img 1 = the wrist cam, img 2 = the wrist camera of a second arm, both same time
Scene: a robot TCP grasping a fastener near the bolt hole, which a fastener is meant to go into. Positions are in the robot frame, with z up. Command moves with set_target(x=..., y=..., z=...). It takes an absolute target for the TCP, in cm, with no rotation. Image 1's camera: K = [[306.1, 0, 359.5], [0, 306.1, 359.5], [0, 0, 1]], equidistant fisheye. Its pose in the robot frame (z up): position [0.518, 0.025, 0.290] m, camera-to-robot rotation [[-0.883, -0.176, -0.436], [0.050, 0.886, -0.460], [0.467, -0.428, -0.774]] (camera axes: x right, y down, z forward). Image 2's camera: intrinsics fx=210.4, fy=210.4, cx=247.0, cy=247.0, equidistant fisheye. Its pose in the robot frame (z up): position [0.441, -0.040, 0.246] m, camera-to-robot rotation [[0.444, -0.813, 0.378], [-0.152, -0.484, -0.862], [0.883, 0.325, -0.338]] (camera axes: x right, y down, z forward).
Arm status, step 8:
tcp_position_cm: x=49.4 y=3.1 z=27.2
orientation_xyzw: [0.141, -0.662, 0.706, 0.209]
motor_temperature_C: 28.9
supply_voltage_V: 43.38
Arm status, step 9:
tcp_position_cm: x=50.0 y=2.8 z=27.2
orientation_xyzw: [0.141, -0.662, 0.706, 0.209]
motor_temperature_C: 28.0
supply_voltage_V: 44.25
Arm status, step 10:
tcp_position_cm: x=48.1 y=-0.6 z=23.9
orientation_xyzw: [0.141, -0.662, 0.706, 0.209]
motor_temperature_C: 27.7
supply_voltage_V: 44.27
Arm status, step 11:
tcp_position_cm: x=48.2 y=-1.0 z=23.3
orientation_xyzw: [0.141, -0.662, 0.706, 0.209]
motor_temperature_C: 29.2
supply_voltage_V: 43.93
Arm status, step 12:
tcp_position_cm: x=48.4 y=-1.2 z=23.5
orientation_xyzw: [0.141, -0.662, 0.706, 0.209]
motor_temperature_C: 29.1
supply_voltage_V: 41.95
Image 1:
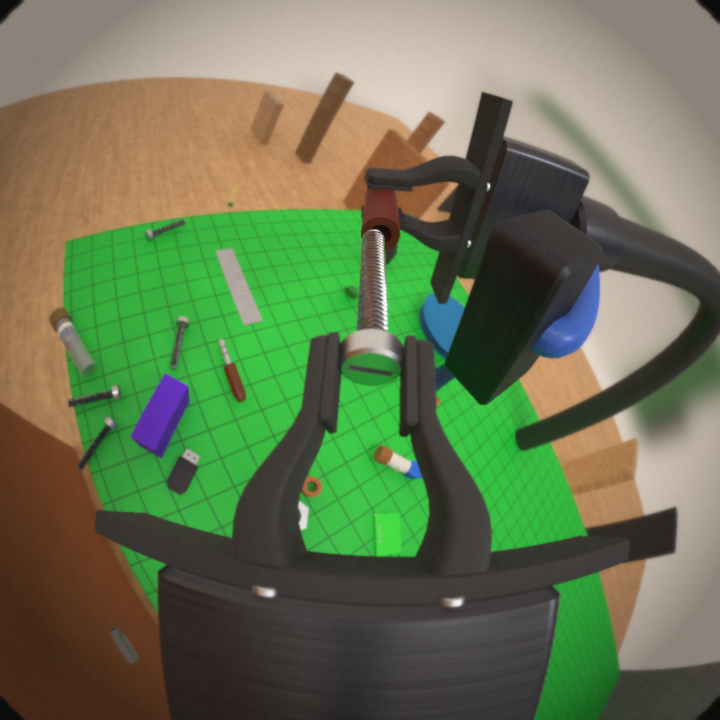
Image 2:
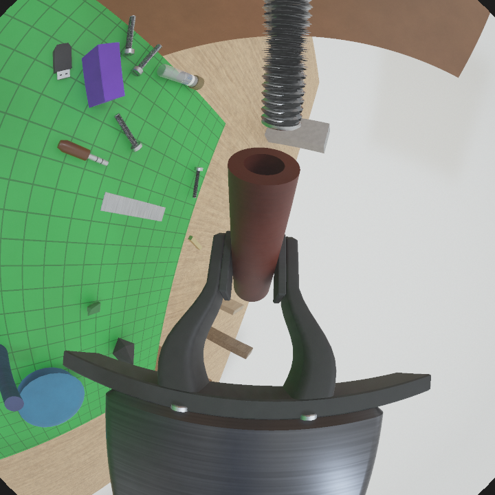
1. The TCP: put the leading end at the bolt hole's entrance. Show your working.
Now at x=48.4 y=-1.2 z=23.5
Move by x=-0.5 y=-0.7 z=-0.2
x: 48.4 - 0.5 = 47.9
y: -1.2 - 0.7 = -1.9
z: 23.5 - 0.2 = 23.3
Final answer: set_target(x=47.9, y=-1.9, z=23.3)
